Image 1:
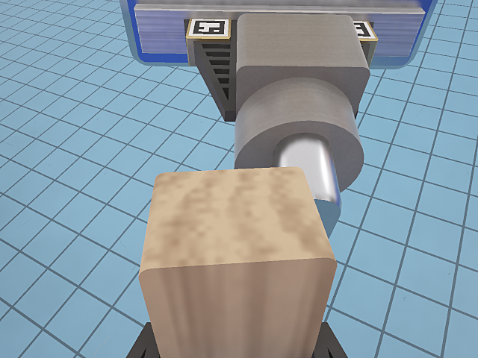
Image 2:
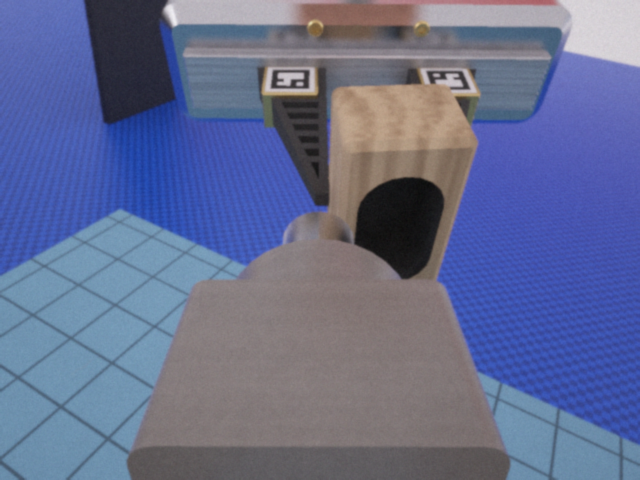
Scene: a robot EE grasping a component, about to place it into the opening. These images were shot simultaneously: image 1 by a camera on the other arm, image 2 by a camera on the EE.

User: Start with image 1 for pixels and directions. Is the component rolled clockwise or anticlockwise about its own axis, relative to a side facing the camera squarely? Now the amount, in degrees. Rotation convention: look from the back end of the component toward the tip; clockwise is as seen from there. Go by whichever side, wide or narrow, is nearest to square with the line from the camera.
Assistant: Anticlockwise, 12.0°

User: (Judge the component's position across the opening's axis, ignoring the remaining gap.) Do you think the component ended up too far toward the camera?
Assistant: No

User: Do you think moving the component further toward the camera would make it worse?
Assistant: No

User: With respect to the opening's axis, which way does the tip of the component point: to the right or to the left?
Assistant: Left

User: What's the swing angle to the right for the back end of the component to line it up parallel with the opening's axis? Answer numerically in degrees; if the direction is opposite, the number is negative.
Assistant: -7.5

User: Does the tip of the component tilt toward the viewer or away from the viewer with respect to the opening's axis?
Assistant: Away

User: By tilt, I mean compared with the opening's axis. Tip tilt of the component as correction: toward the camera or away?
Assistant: As correction, the tip should be tilted 14.5° toward the camera.

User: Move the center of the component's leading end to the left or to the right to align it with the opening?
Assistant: Left

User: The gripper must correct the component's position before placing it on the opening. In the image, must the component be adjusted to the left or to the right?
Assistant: To the left

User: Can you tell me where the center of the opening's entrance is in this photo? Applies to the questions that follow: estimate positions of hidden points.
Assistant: [231, 256]

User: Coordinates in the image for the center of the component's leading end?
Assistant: [304, 230]

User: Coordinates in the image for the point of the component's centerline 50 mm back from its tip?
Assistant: [288, 93]

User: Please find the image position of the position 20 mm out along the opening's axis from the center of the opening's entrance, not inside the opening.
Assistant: [226, 196]

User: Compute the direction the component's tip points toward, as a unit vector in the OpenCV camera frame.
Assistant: [-0.01, 0.80, -0.60]

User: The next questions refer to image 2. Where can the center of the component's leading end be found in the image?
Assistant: [318, 271]

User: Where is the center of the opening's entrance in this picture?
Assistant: [395, 236]

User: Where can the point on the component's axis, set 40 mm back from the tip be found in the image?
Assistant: [318, 434]

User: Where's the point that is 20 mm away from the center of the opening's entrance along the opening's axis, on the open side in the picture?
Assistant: [415, 310]

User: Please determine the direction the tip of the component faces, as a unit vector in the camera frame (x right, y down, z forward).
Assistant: [0.00, -0.50, 0.86]

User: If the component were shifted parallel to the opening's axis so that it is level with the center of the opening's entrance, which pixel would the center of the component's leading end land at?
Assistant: [315, 245]

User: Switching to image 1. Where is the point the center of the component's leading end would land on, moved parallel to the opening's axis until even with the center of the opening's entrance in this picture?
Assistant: [311, 255]
